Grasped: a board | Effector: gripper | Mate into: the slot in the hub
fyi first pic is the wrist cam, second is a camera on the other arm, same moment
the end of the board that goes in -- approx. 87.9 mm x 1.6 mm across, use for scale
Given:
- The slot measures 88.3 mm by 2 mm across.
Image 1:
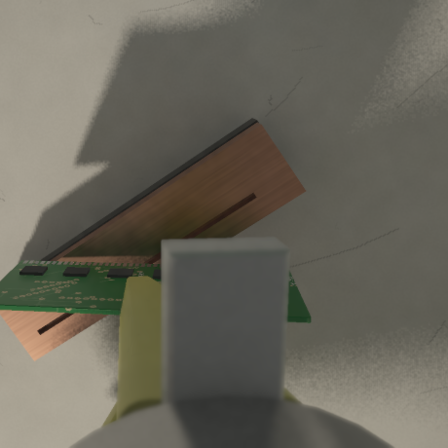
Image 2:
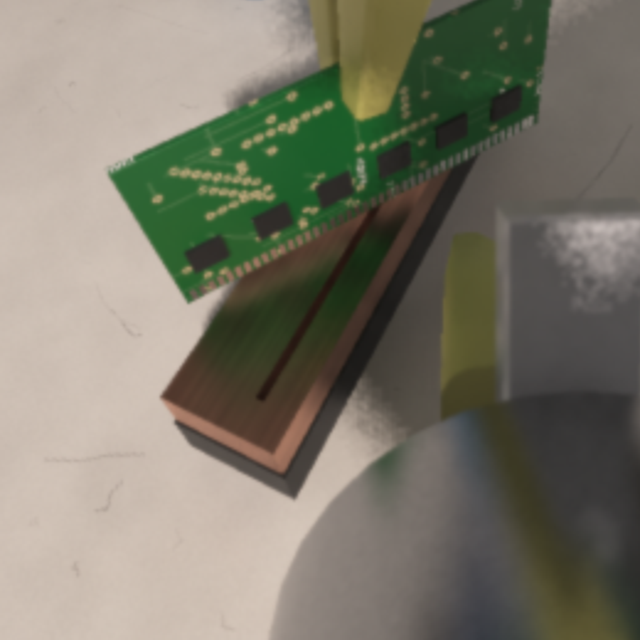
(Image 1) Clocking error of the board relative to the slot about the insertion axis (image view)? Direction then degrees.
CW 34.1 deg
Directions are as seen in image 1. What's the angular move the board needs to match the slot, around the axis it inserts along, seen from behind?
34.1 degrees counterclockwise
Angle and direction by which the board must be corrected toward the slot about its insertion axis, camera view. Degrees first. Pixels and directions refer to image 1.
34.1° counterclockwise
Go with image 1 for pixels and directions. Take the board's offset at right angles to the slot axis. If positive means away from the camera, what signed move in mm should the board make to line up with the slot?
+2.0 mm
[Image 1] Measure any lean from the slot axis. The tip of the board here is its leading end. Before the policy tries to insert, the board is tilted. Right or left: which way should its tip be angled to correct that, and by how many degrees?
Left, 2.3 degrees
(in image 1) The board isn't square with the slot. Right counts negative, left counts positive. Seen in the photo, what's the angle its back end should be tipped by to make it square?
-2.3°
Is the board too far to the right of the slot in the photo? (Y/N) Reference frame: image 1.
Y
